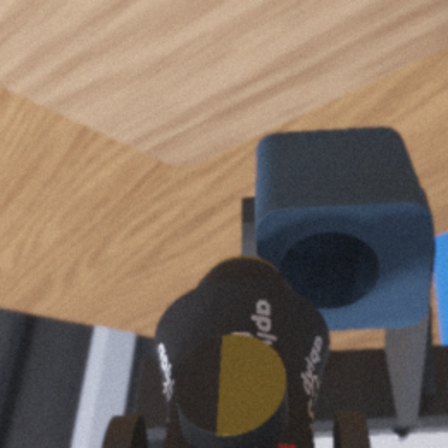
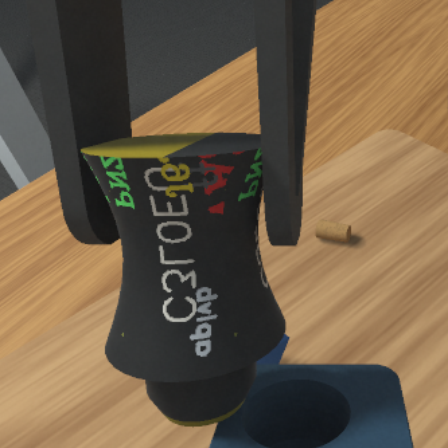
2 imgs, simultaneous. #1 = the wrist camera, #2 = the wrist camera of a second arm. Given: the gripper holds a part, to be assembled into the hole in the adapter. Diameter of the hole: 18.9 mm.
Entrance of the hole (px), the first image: [329, 271]
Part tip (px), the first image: [243, 284]
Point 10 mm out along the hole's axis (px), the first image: [335, 314]
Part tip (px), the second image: [204, 398]
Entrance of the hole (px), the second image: [296, 411]
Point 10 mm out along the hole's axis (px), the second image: [294, 359]
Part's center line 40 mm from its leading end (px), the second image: [187, 174]
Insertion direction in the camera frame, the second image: [0.02, 0.98, 0.21]
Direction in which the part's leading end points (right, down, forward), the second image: [0.02, 0.98, 0.21]
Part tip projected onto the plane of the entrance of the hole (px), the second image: [205, 410]
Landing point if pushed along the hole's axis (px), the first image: [244, 275]
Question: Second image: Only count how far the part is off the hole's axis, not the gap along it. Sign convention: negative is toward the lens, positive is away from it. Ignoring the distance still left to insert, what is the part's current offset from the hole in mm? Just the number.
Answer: 3.4
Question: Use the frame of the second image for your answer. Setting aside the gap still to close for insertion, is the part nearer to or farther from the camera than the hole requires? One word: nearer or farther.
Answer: farther
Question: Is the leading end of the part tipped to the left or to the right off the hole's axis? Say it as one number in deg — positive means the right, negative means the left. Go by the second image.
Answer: 0
